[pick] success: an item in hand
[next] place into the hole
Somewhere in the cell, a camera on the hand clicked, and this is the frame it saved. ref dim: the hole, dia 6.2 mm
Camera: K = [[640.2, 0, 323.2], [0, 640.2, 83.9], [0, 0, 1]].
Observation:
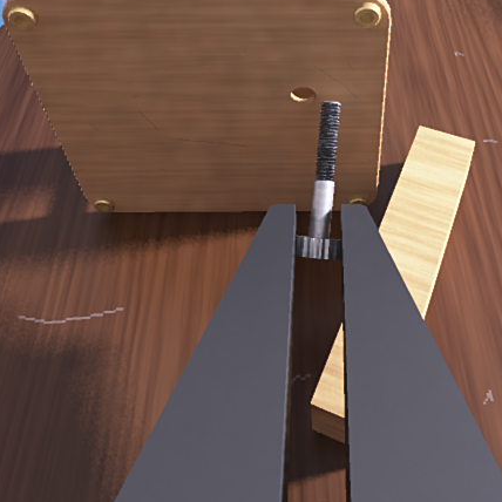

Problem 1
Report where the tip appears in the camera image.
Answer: (331, 103)
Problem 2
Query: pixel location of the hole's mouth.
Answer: (303, 95)
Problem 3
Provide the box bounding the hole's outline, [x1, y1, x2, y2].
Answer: [290, 87, 315, 104]
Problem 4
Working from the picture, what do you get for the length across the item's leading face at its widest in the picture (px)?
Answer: 20 px
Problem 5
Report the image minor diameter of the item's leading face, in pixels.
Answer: 4 px
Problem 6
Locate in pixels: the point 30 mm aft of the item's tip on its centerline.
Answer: (319, 230)
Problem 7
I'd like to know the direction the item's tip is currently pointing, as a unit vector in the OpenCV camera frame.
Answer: [0.09, -0.97, 0.20]
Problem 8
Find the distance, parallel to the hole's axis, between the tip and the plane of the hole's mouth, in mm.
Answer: 3.4 mm
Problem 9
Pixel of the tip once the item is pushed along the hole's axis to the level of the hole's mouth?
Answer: (331, 93)
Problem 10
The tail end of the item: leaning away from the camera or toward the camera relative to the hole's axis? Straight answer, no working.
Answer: away
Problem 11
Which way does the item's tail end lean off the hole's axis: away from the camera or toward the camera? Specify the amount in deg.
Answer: away, 33.4°
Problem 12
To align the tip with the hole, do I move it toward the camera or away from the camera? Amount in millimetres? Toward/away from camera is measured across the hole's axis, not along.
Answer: away, 1.1 mm
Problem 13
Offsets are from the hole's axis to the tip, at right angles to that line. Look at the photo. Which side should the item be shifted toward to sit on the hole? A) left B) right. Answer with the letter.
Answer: A
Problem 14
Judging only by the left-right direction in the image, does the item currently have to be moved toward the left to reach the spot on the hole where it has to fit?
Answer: Yes
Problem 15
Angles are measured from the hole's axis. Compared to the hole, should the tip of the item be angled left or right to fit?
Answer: Left.
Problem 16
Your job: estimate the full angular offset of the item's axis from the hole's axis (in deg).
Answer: 33.7°
